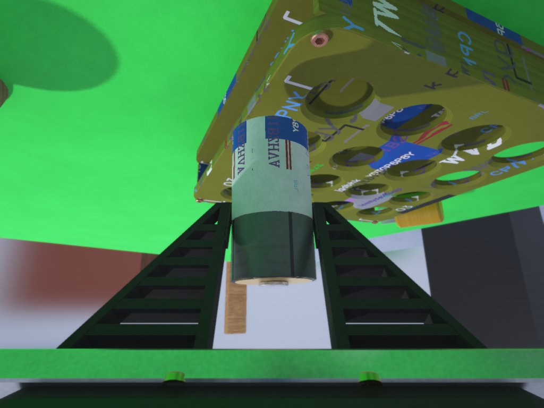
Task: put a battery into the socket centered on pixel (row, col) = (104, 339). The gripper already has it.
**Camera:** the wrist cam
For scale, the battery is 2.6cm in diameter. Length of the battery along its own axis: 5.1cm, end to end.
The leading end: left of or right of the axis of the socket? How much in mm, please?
Left, 25.8 mm
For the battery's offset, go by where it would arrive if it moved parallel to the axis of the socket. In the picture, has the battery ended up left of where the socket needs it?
Yes
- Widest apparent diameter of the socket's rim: 71 px
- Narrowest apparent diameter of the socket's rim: 40 px
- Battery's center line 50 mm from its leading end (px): [273, 281]
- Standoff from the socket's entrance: 17.7 mm
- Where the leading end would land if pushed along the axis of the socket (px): [270, 92]
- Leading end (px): [270, 135]
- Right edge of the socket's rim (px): [374, 101]
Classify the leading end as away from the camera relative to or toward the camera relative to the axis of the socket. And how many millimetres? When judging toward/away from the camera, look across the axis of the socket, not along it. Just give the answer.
Toward, 10.6 mm
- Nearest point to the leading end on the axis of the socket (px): [342, 145]
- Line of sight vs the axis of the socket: 56°
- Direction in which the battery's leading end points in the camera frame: [-0.02, -0.95, 0.31]
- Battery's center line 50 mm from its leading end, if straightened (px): [270, 281]
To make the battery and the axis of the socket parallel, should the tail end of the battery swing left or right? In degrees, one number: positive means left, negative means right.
1
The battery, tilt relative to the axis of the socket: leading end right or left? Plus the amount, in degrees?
Left, 1°
